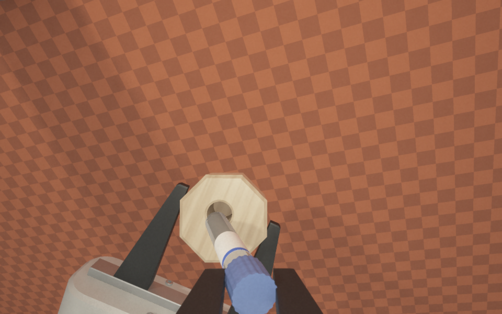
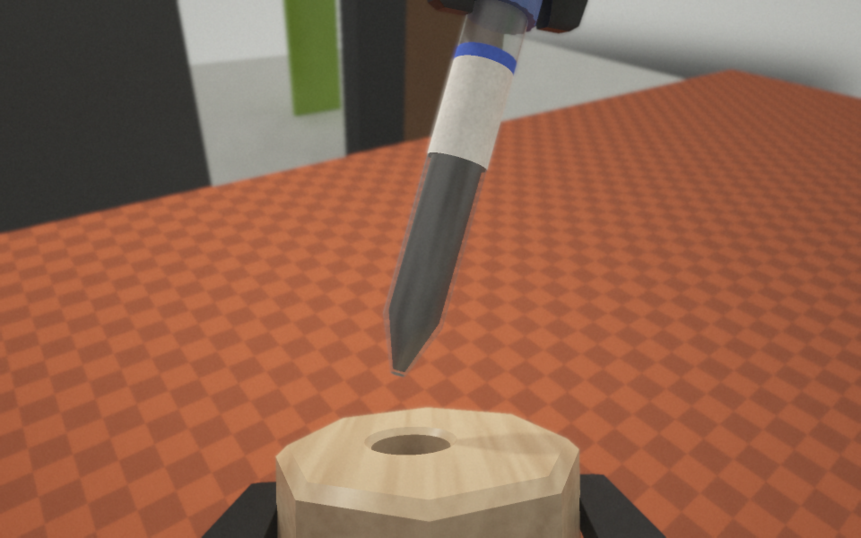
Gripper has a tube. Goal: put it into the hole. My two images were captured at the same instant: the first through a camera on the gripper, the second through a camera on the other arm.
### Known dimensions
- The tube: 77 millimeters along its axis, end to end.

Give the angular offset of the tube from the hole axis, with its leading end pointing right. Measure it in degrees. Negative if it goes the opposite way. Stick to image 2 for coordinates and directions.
-17
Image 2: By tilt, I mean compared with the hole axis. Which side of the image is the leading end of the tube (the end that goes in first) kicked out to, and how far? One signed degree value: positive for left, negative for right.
17°
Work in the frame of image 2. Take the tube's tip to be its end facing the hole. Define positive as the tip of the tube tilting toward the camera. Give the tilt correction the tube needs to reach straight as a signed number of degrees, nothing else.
2
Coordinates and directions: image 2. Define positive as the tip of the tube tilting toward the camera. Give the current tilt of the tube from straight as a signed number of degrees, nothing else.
-2
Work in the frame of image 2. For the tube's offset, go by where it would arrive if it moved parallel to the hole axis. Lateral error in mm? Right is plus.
-2 mm
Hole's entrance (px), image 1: (219, 214)
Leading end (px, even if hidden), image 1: (213, 216)
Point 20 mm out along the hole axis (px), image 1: (215, 221)
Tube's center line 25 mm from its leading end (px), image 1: (222, 233)
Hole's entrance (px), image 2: (410, 439)
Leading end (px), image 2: (397, 374)
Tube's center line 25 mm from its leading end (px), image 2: (436, 234)
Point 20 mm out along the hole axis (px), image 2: (408, 323)
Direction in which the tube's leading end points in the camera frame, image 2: [-0.27, 0.96, 0.00]
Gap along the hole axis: 11 mm
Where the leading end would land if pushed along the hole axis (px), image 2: (398, 440)
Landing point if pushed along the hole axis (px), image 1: (215, 213)
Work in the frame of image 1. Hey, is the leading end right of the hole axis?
No
